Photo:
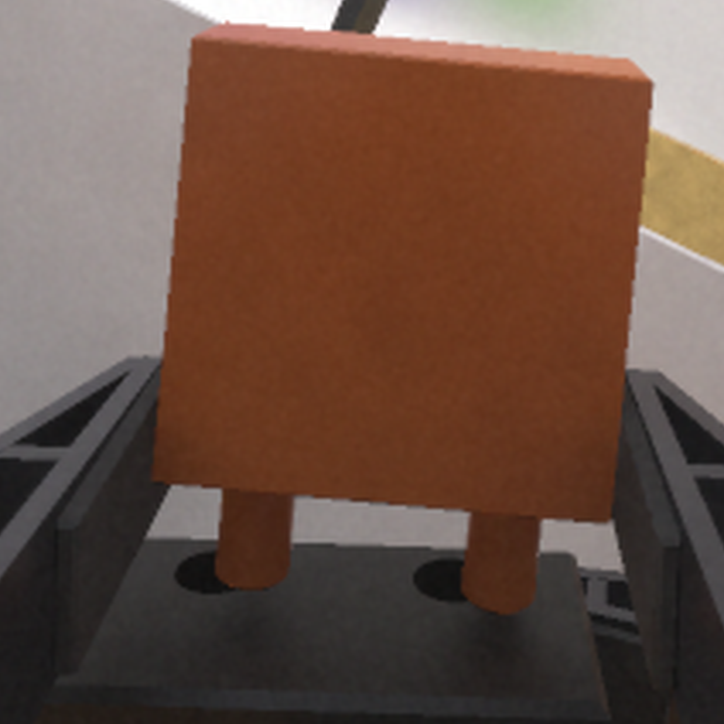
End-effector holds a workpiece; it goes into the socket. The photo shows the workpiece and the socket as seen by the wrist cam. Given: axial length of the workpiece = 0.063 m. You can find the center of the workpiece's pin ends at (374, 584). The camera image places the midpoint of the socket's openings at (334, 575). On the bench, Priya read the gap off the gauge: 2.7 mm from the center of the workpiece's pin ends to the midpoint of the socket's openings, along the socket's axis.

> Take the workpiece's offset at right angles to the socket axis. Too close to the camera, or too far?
Too close.
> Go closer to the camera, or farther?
Farther.
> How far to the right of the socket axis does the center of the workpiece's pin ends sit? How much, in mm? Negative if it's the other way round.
5
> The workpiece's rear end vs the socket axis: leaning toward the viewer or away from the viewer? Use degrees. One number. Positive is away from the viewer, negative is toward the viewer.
-0.2
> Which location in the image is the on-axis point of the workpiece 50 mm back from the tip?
(415, 159)
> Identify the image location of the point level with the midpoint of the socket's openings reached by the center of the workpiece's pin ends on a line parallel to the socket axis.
(373, 607)
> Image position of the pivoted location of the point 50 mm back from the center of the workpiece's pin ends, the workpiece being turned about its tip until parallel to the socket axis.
(396, 157)
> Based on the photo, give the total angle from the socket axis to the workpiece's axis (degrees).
2.5°
